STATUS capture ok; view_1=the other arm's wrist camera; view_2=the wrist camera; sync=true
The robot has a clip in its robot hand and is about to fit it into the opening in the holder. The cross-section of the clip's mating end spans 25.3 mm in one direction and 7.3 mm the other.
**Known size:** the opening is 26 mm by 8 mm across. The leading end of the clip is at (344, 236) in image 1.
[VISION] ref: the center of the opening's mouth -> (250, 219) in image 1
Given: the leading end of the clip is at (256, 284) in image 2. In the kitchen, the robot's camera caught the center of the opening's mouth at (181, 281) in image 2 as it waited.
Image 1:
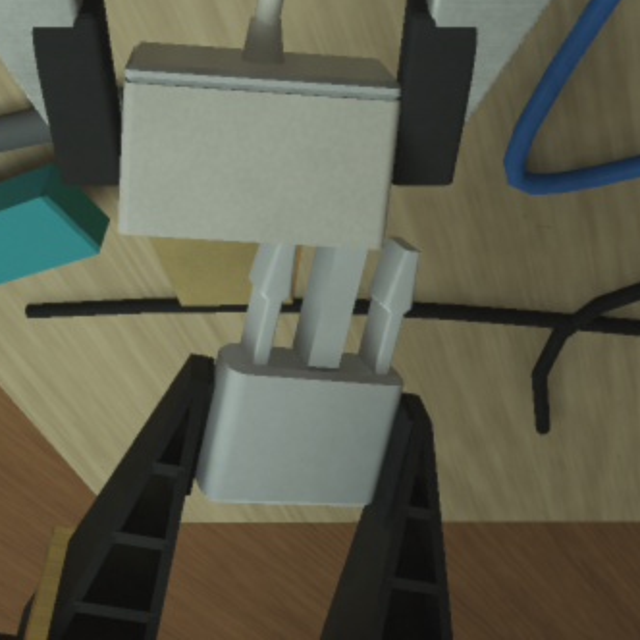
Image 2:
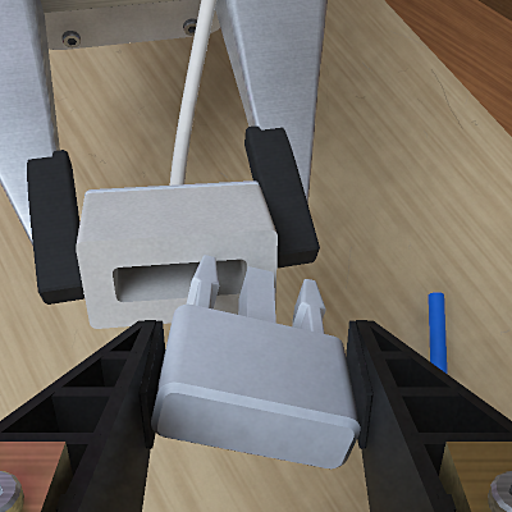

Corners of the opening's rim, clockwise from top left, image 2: (111, 267), (247, 258), (247, 293), (116, 302)
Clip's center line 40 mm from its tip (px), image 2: (256, 418)
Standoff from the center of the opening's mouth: 1.9 mm
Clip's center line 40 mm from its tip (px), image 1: (286, 473)

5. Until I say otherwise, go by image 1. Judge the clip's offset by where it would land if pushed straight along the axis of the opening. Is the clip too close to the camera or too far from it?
Too far
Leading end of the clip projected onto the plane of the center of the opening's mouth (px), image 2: (254, 278)
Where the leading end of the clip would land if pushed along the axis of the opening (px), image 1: (345, 224)

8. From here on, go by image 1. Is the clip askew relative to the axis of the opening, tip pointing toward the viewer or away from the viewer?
Away

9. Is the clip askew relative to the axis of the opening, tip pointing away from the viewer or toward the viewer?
Away

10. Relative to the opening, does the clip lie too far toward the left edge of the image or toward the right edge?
It lies too far toward the right edge.
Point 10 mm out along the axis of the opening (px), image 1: (245, 282)
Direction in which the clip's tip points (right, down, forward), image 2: [0.00, -0.55, 0.84]

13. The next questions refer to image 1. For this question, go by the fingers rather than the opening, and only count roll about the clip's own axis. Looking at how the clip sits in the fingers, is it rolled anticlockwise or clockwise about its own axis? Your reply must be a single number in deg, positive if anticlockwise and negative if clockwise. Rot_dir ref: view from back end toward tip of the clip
-14.8

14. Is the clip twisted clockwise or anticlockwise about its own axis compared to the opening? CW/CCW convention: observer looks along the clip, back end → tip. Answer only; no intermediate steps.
Clockwise
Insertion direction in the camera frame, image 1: [0.08, -0.96, -0.28]
